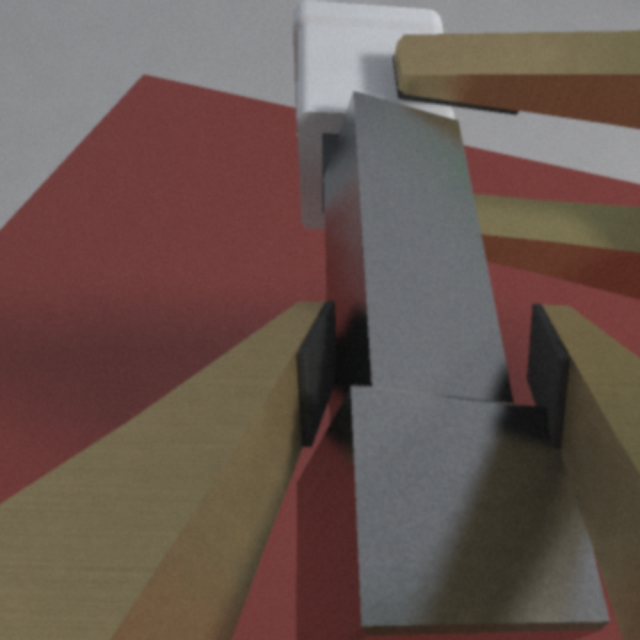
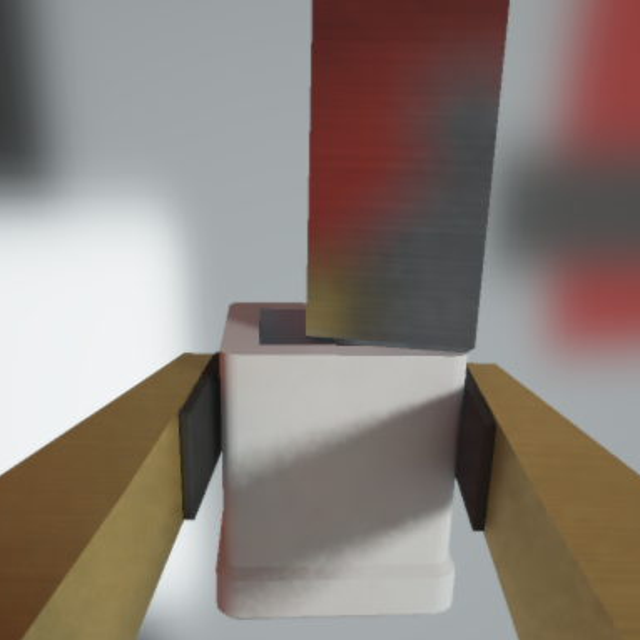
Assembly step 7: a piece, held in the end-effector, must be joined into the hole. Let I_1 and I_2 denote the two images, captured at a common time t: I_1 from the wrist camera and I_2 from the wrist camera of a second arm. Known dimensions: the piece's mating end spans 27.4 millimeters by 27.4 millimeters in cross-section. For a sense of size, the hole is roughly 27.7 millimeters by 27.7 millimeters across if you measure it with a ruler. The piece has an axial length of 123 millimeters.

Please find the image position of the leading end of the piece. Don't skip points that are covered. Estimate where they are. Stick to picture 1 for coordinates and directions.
x=388, y=147
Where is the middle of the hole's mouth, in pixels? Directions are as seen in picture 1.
x=373, y=177
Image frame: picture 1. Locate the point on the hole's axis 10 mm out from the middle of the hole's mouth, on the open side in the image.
x=375, y=203
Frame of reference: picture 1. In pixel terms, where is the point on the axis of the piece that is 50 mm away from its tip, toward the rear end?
x=404, y=297
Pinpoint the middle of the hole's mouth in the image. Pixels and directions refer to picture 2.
x=335, y=325
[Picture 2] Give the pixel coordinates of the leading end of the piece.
x=396, y=329
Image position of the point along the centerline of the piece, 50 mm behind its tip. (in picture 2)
x=415, y=14
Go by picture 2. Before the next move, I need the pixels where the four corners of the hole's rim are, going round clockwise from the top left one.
x=259, y=308, x=398, y=310, x=426, y=346, x=258, y=344
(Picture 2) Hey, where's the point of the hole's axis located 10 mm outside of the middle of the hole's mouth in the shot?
x=337, y=270
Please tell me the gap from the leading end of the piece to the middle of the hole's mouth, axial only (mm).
0.1 mm
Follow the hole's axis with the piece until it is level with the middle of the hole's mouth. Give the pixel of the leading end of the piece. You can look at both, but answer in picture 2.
x=396, y=330
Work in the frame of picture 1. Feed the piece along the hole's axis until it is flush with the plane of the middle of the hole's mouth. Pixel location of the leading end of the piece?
x=388, y=146
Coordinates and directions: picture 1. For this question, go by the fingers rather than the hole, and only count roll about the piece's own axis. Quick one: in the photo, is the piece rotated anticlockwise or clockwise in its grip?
It's rotated clockwise in its grip.
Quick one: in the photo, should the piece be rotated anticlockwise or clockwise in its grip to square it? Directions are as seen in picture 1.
It should be rotated anticlockwise in its grip.
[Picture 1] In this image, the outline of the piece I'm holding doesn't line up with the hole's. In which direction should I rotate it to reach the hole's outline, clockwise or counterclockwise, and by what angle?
Counterclockwise, 14.3°.
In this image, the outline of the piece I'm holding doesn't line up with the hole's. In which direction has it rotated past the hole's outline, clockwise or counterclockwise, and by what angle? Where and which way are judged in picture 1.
Clockwise, 14.3°.
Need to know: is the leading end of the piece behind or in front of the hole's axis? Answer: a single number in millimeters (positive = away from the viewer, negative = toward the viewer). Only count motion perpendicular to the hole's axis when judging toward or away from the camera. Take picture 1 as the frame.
-9.9
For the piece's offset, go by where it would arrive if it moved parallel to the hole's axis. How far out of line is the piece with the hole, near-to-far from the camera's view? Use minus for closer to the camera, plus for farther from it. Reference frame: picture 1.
-9.9 mm
